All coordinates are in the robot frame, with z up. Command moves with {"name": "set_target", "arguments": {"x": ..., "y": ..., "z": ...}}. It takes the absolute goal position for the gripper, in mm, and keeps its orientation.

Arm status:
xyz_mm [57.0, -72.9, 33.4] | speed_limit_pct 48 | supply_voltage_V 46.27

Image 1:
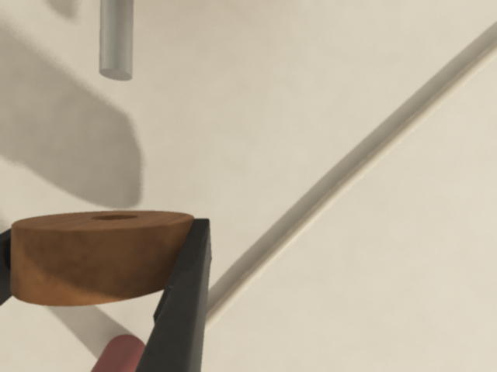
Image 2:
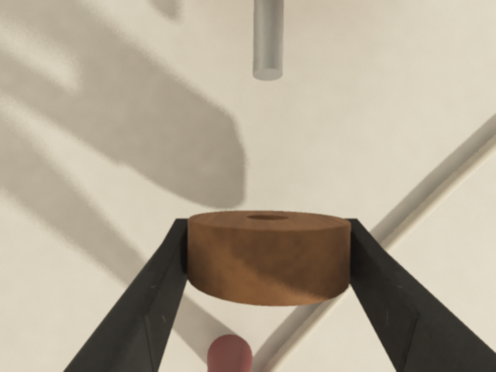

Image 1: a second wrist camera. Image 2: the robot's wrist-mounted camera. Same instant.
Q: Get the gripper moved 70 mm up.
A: {"name": "set_target", "arguments": {"x": 57.0, "y": -72.9, "z": 103.4}}
